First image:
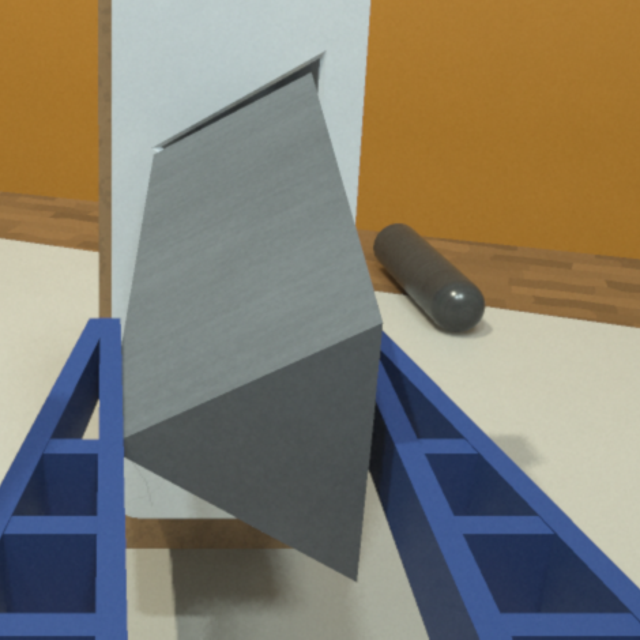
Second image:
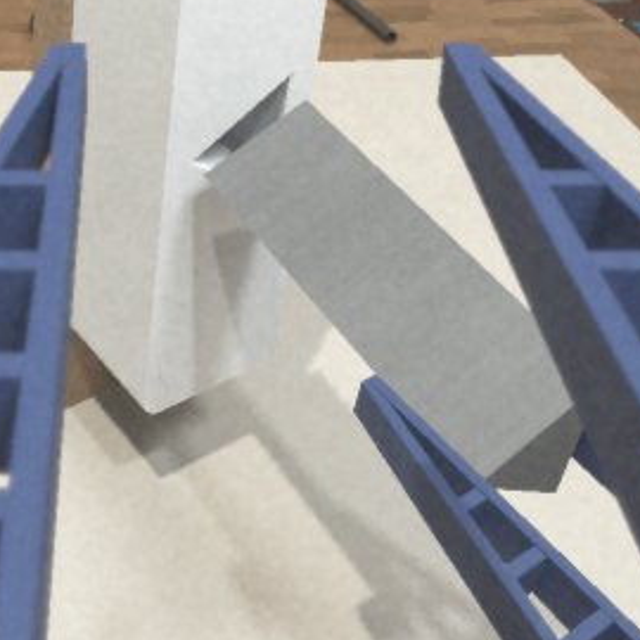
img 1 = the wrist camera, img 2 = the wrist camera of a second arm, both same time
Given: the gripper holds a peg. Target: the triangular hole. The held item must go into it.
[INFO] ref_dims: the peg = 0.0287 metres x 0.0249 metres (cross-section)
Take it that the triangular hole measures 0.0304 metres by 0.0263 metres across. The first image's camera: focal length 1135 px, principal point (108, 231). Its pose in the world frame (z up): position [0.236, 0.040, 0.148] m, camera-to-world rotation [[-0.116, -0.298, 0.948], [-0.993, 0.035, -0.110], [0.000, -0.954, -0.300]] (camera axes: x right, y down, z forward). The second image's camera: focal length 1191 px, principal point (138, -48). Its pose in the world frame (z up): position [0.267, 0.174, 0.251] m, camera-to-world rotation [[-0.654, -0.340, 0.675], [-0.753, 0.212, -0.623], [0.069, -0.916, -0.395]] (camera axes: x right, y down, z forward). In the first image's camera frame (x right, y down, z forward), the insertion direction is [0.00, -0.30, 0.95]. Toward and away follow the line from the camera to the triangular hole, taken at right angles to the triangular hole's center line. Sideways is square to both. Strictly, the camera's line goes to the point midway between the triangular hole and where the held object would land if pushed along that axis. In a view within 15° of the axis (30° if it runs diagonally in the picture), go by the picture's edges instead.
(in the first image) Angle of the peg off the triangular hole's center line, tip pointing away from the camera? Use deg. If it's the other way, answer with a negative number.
-2
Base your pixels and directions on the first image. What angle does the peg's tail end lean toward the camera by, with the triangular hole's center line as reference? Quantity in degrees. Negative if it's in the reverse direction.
-2
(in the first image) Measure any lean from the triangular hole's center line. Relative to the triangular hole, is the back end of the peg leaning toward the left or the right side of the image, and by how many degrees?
Toward the left side, 7 degrees
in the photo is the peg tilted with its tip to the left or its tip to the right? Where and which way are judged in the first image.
right
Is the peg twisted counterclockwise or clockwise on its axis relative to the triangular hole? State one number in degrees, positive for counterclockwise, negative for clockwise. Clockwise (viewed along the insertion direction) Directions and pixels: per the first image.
0
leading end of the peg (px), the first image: (254, 157)
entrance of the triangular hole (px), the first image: (264, 148)
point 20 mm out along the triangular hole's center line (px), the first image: (281, 178)
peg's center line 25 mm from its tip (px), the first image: (259, 213)
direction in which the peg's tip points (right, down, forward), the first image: [0.09, -0.39, 0.92]
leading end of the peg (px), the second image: (265, 158)
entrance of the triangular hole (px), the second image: (255, 142)
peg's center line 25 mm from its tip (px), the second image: (331, 228)
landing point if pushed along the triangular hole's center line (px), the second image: (247, 144)
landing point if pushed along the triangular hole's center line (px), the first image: (250, 148)
